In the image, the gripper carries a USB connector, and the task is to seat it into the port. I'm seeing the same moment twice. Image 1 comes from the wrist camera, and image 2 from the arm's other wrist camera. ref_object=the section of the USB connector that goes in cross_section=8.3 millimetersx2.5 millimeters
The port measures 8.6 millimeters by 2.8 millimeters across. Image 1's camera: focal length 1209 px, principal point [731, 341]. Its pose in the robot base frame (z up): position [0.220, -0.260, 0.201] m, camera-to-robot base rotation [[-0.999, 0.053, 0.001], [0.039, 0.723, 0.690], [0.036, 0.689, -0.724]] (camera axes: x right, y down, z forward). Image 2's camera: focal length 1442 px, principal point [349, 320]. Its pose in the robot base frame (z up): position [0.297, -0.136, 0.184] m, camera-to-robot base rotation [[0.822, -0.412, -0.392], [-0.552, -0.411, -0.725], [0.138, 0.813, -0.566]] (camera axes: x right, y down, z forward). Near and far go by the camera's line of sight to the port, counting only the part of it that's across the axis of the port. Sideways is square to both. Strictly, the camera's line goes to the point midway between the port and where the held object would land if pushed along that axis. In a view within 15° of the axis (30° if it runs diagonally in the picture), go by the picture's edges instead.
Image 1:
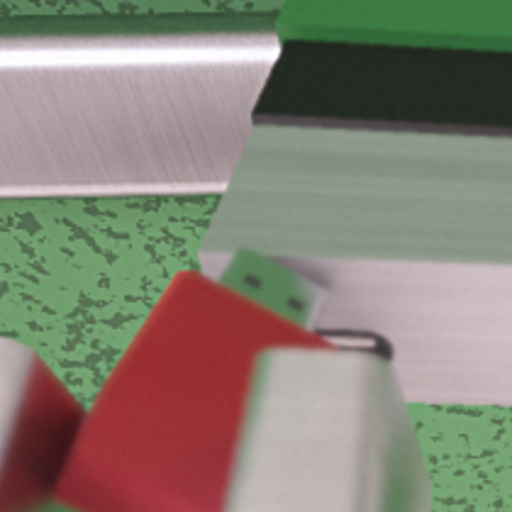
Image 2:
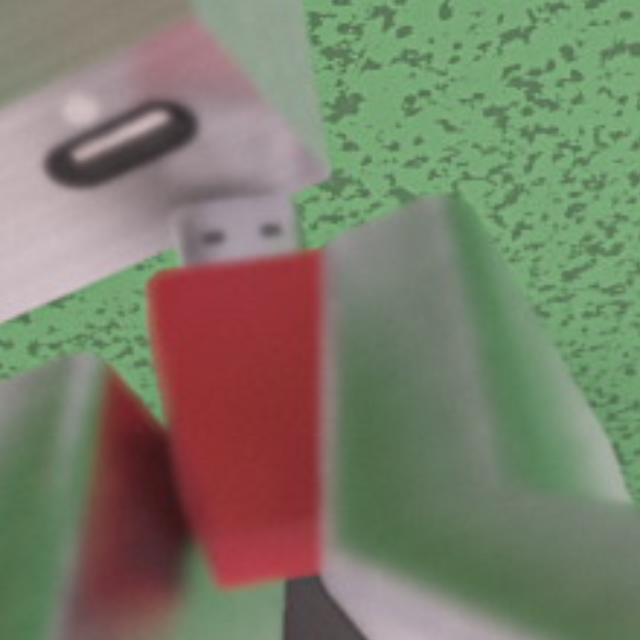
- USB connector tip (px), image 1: [282, 275]
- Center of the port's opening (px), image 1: [333, 348]
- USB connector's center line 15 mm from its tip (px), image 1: [211, 405]
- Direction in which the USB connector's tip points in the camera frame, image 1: [0.07, -0.67, 0.74]
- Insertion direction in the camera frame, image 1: [-0.04, -0.69, 0.72]
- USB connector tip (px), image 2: [232, 209]
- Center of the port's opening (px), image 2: [120, 146]
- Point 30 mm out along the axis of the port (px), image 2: [149, 596]
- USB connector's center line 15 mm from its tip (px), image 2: [281, 394]
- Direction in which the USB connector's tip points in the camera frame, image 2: [-0.24, -0.77, 0.59]
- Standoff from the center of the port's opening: 0.6 mm
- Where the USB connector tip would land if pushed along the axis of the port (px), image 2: [231, 202]
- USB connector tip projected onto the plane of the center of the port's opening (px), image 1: [284, 271]

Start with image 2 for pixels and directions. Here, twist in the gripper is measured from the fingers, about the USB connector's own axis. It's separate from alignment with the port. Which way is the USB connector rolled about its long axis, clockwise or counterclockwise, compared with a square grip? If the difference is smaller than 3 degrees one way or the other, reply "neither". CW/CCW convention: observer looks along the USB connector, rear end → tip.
Clockwise

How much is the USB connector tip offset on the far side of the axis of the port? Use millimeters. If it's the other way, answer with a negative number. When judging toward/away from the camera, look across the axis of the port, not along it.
+6.3

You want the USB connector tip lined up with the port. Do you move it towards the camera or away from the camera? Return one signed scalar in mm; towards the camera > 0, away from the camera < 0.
+6.3

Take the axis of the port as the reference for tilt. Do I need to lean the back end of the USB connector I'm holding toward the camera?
No.

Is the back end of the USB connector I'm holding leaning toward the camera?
Yes.

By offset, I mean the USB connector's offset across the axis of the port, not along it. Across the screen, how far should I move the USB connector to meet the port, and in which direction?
6.6 mm to the left

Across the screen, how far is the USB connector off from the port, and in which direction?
6.6 mm to the right

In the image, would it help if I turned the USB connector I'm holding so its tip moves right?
Yes

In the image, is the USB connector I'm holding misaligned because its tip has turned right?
No

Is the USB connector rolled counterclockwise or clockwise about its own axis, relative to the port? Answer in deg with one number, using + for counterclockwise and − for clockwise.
-32

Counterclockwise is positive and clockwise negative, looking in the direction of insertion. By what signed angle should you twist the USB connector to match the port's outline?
+32°

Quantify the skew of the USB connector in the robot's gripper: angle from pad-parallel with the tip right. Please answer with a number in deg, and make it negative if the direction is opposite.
-6
